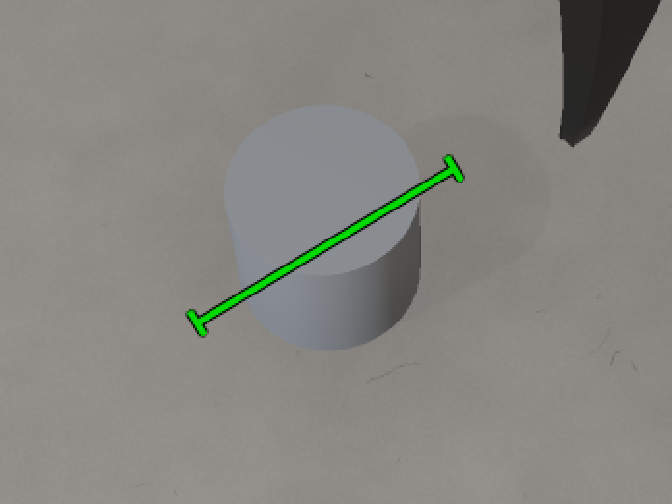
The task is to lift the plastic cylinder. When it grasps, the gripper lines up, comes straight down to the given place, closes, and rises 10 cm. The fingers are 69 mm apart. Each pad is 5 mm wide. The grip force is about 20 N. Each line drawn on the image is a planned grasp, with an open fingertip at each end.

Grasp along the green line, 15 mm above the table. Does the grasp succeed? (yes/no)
yes
